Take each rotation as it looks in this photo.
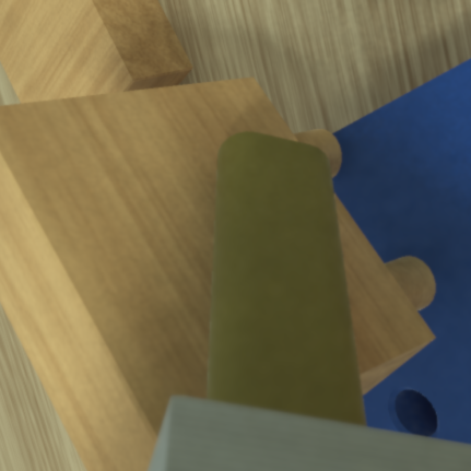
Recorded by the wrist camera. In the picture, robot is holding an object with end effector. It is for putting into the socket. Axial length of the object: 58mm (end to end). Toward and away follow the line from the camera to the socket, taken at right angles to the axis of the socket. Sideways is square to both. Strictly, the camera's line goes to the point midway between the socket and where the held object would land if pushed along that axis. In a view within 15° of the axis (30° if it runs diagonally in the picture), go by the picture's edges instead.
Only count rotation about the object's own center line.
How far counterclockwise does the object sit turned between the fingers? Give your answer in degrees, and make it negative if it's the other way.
-15
